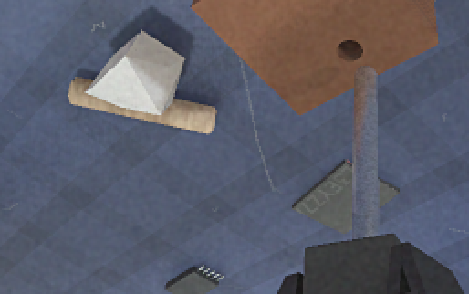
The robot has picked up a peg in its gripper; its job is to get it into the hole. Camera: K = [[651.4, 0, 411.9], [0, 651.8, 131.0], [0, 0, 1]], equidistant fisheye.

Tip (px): [365, 68]
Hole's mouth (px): [349, 50]
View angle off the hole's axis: 38°
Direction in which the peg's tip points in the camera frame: [-0.04, -0.82, 0.58]
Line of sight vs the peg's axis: 49°
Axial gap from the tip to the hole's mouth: 3.7 mm
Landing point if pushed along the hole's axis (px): [365, 57]
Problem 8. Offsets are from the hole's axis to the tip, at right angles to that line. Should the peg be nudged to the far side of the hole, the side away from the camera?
No
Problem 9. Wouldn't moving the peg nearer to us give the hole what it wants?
Yes
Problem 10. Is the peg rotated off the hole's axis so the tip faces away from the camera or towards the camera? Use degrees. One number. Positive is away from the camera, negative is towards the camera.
-10
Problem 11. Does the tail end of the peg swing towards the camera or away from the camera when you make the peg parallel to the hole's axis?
Towards
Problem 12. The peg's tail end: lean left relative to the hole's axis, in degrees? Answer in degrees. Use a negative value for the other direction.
-1
